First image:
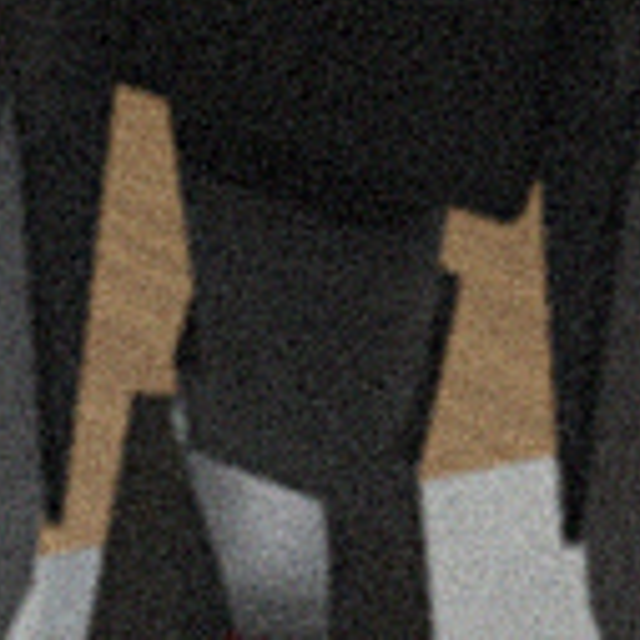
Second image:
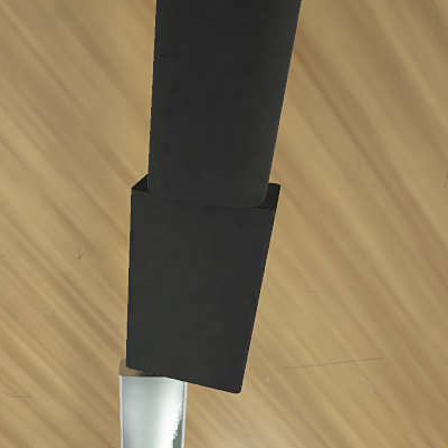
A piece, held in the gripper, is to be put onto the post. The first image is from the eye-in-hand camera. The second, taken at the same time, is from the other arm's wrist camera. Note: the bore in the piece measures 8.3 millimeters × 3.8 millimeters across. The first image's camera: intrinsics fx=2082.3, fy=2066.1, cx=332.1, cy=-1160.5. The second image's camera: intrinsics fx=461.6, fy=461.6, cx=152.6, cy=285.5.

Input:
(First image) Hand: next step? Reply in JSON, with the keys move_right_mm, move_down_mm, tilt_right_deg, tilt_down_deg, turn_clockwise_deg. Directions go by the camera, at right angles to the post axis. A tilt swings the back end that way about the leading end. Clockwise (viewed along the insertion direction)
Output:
{"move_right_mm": -3.8, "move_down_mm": -0.8, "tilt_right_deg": -2, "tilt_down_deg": -2, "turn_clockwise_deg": -16}
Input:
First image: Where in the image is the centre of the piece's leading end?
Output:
(315, 407)
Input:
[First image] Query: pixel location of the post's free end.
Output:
(246, 397)
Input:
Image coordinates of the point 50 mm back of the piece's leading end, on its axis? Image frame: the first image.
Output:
(324, 120)
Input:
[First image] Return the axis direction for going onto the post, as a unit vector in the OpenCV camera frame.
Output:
[0.03, 0.76, 0.65]
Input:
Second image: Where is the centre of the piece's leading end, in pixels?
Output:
(188, 360)
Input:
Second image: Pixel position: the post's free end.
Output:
(153, 368)
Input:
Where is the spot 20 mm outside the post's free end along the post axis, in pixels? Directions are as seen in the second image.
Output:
(156, 192)
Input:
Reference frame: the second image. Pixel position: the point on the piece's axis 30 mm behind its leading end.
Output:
(224, 52)
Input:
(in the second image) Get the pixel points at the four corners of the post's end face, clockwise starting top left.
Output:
(120, 358), (186, 360), (188, 377), (118, 376)
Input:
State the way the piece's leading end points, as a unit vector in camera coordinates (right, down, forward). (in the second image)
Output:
[-0.05, 0.87, 0.49]
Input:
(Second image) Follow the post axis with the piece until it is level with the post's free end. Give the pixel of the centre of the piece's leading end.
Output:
(187, 372)
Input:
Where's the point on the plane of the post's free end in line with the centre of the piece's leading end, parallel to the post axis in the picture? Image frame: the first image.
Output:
(316, 415)
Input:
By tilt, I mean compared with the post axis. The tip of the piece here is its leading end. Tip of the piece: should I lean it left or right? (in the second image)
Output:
Right.
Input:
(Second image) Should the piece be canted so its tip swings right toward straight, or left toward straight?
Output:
Right
